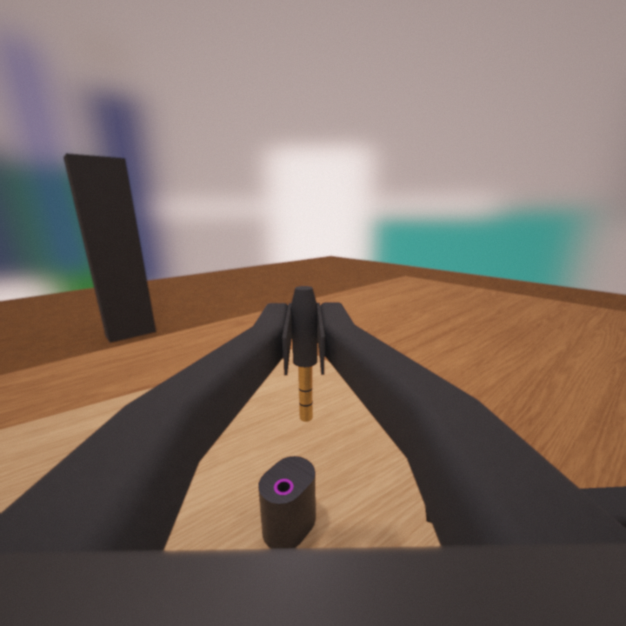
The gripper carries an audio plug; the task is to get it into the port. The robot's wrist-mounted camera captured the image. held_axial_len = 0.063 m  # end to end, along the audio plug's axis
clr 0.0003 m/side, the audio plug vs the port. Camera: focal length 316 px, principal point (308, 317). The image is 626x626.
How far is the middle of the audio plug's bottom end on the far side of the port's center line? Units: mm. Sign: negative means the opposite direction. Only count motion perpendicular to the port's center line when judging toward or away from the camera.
0.2
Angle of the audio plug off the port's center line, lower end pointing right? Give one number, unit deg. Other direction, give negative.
0.0
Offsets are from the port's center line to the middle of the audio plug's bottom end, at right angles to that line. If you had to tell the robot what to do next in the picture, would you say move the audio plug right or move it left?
I'd say move it left.
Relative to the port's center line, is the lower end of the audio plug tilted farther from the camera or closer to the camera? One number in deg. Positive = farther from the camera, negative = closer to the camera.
0.0
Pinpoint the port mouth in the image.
(283, 486)
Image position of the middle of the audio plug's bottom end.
(306, 419)
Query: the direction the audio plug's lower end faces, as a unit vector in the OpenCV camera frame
[0.01, 0.95, 0.32]
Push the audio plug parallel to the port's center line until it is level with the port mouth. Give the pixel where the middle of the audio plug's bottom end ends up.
(307, 485)
